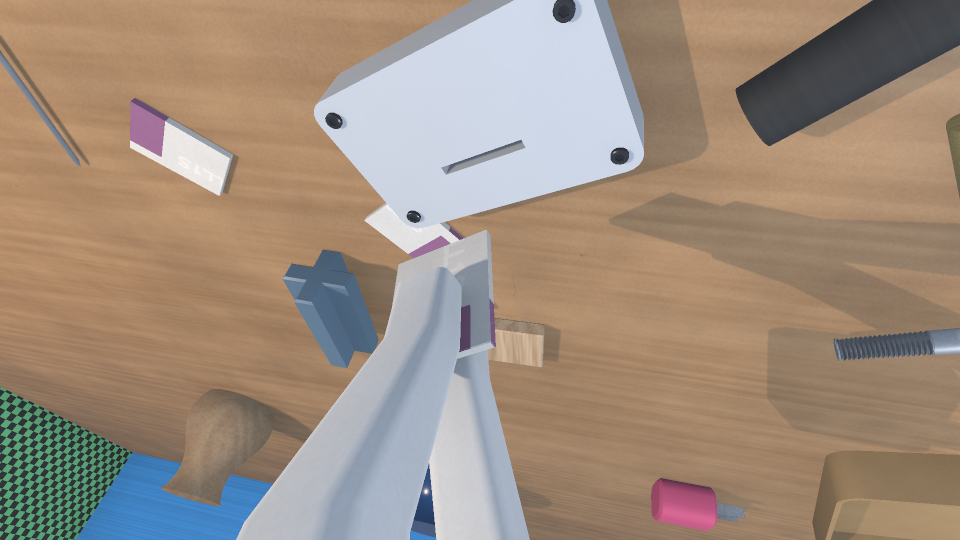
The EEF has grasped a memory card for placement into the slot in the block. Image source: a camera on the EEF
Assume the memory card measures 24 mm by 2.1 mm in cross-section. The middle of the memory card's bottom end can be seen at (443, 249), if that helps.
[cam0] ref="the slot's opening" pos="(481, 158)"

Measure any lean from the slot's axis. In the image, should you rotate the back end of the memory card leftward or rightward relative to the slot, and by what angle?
Leftward, 10°
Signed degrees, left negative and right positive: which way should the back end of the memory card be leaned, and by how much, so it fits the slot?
-10°
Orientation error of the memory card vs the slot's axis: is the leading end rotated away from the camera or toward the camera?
away
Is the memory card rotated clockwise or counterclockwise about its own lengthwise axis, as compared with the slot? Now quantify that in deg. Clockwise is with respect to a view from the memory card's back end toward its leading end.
3° clockwise
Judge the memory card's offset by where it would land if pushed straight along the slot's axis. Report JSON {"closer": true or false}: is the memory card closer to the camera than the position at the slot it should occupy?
{"closer": false}
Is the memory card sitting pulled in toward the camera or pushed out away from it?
Pushed out away from the camera, 8 mm.
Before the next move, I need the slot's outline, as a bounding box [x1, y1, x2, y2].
[440, 139, 525, 174]
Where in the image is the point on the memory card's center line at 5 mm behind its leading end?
(442, 264)
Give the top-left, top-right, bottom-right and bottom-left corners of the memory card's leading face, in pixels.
(398, 263), (486, 228), (490, 235), (403, 269)
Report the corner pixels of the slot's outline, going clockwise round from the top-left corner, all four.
(440, 167), (521, 139), (525, 147), (446, 174)
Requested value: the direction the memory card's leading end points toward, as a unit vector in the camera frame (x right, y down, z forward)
[-0.02, -0.72, 0.70]
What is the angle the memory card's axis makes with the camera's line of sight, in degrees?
42
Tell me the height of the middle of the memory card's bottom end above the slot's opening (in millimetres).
27
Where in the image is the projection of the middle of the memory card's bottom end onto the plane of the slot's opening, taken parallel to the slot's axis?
(468, 176)
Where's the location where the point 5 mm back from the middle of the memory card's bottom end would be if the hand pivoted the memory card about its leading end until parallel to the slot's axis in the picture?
(437, 265)
